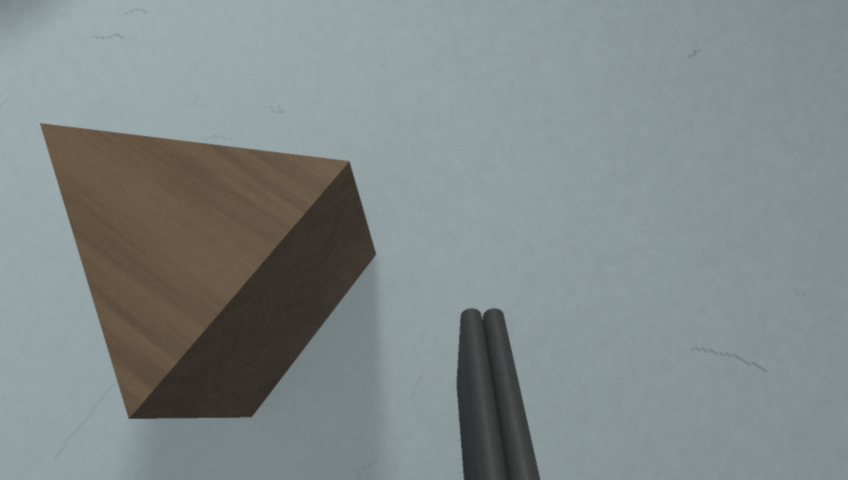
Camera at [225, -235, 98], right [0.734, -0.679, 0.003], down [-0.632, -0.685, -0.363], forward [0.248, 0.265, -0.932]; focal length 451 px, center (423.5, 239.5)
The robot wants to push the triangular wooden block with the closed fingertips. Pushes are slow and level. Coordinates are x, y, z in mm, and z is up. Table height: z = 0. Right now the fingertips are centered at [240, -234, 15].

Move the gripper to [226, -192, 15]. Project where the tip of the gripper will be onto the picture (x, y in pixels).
[276, 237]

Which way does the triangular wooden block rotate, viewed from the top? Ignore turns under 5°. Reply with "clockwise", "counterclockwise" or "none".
counterclockwise
